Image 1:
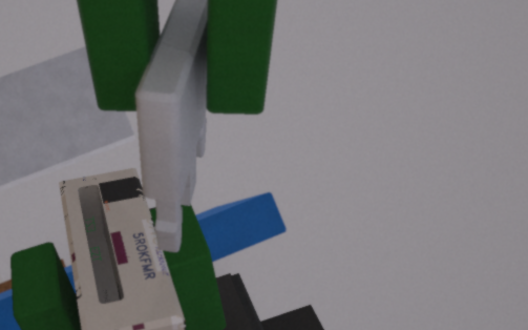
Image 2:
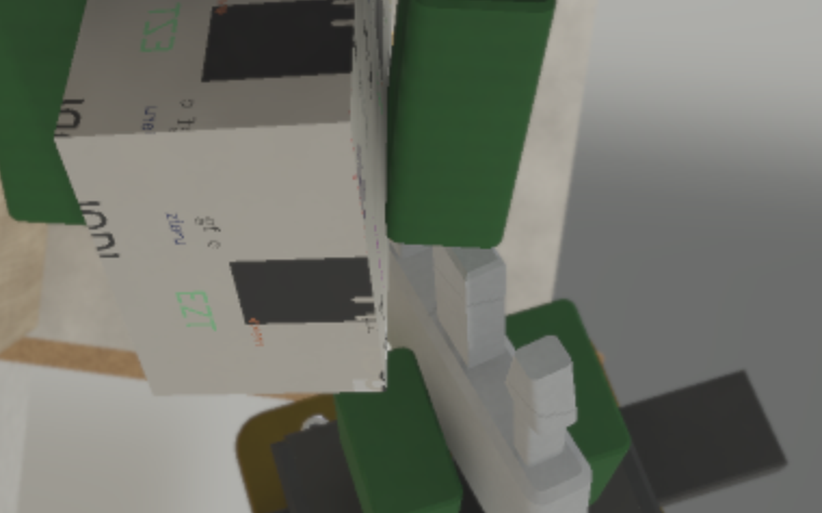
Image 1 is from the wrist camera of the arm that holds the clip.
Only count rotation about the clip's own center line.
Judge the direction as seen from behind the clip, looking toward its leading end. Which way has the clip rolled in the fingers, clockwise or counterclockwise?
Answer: clockwise

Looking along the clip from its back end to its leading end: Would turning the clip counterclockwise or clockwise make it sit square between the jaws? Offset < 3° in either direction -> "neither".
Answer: counterclockwise

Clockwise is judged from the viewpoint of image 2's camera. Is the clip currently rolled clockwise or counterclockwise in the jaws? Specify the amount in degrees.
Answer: 8° counterclockwise

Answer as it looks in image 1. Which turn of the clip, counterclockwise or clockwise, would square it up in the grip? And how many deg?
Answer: 8° counterclockwise
